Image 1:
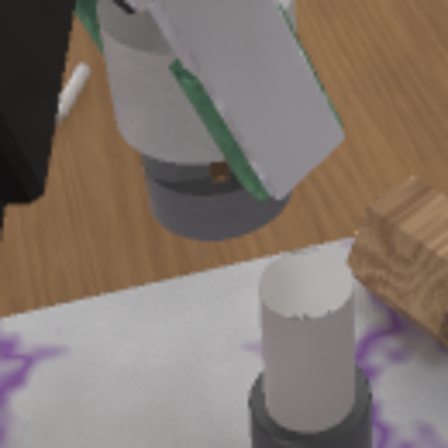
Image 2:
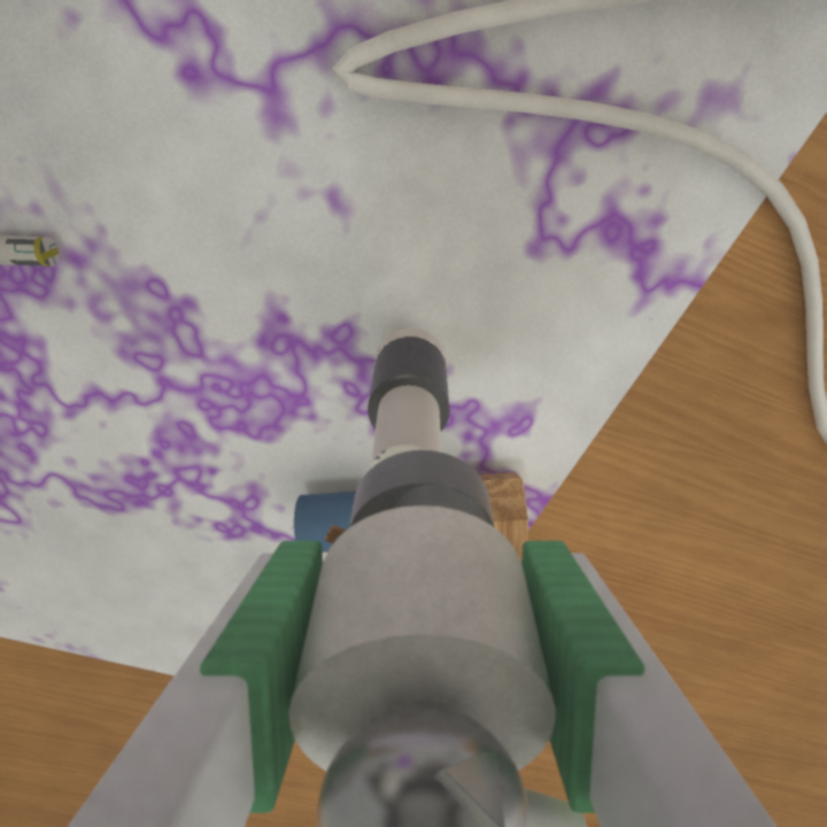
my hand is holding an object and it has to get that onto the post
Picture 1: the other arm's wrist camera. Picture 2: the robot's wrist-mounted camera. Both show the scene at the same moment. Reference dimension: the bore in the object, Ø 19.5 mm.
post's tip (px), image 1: [306, 283]
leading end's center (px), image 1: [222, 189]
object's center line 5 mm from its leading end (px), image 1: [219, 168]
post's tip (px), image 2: [406, 474]
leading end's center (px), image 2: [422, 506]
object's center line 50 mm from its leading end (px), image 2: [422, 803]
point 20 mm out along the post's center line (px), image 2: [403, 531]
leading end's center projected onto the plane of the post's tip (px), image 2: [422, 424]
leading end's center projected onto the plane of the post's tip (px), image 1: [230, 309]

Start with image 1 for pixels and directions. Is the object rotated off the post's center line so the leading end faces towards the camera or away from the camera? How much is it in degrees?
away, 2°

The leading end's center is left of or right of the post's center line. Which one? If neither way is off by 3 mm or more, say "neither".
left

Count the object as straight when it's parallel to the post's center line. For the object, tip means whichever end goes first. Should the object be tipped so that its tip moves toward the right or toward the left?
Its tip should move toward the left.

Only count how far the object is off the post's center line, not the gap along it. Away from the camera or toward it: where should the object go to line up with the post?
Away from it

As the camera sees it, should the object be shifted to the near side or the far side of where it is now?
the far side

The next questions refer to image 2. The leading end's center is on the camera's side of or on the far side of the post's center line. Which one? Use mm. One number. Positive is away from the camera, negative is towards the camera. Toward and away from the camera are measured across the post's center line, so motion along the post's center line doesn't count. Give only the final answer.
-14.9

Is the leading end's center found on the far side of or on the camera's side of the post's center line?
camera's side
